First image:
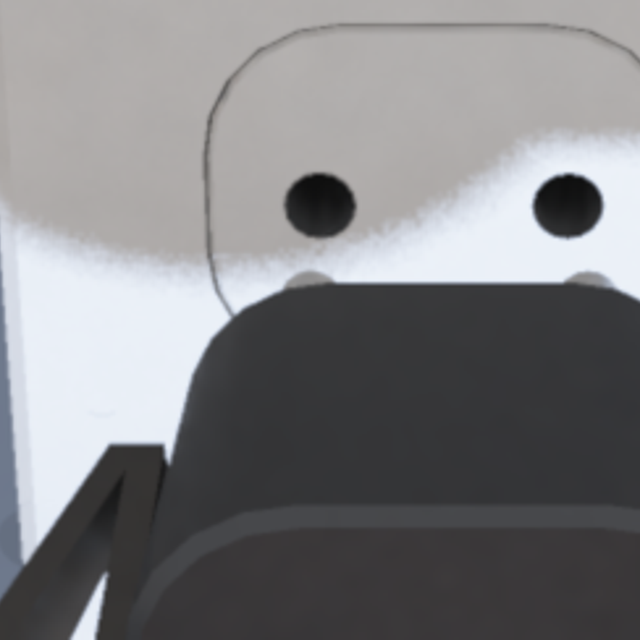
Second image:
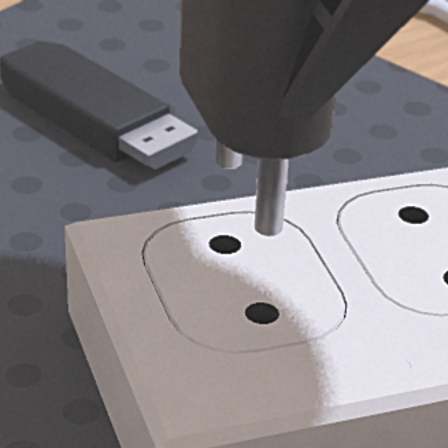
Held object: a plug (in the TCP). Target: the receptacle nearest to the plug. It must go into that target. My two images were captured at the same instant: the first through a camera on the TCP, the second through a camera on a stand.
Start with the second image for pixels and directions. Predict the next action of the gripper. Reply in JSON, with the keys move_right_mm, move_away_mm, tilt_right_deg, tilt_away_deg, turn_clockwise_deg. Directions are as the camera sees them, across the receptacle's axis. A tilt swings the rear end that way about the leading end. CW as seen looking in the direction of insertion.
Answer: {"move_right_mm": 0.0, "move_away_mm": -0.4, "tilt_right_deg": 0, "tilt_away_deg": 0, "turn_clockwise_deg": 0}

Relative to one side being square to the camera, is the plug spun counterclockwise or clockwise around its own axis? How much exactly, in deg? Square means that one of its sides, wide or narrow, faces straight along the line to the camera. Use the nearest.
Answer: counterclockwise, 20.9°
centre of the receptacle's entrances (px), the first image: [444, 206]
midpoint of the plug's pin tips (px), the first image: [449, 296]
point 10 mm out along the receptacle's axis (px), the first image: [443, 260]
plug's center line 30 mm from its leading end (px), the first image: [451, 534]
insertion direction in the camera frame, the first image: [0.00, -0.30, 0.96]
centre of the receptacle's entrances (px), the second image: [243, 277]
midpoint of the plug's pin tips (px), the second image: [248, 195]
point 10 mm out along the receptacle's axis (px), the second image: [246, 227]
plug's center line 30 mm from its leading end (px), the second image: [259, 18]
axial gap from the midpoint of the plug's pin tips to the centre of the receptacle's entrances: 15.8 mm
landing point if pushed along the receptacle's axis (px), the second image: [242, 276]
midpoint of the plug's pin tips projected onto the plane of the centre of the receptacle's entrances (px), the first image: [449, 207]

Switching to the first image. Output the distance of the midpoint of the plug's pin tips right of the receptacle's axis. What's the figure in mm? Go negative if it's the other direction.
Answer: 0.4
